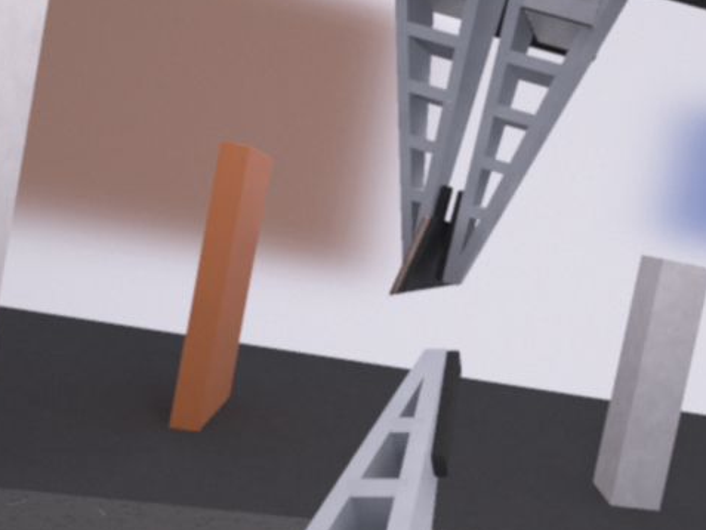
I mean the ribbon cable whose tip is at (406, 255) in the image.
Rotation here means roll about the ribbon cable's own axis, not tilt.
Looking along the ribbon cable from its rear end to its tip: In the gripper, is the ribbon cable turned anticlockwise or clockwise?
anticlockwise
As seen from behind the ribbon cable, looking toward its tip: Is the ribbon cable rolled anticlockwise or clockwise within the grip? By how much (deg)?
anticlockwise, 9°
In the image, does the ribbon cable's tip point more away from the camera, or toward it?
toward
